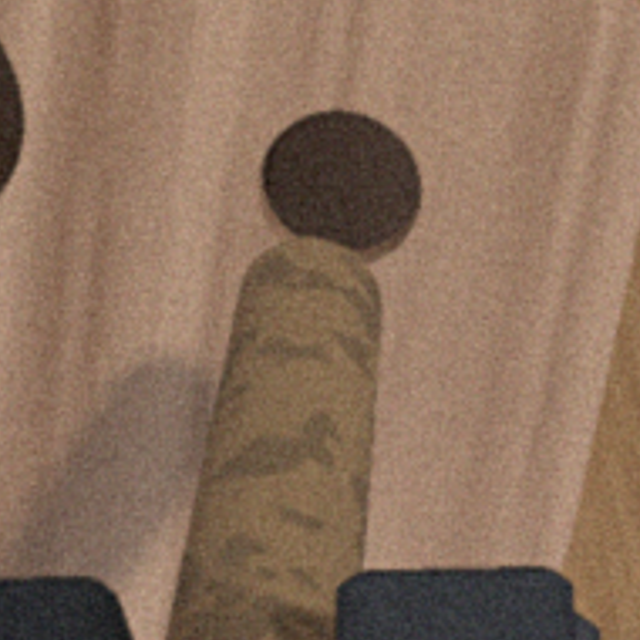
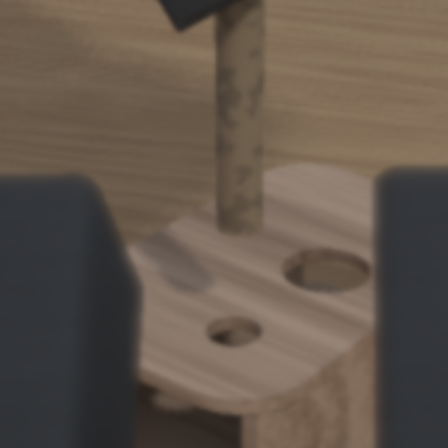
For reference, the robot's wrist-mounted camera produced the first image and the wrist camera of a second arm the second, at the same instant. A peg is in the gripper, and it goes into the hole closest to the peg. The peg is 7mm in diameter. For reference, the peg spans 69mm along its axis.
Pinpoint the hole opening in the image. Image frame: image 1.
(340, 190)

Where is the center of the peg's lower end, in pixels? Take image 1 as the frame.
(310, 307)

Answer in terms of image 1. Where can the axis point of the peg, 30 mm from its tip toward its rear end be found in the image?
(268, 600)

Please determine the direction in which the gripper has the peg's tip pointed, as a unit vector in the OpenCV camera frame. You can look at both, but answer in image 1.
[-0.03, -0.52, 0.85]

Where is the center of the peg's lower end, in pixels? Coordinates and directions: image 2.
(239, 225)

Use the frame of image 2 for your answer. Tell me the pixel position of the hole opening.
(233, 331)

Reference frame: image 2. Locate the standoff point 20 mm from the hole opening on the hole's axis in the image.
(234, 220)

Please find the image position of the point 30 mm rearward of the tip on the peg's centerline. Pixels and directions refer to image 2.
(239, 42)

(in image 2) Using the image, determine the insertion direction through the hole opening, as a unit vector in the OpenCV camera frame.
[-0.07, 0.86, 0.50]

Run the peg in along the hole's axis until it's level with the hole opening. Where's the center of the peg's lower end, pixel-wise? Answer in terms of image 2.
(239, 331)

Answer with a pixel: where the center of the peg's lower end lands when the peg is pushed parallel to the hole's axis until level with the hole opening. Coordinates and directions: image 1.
(331, 178)
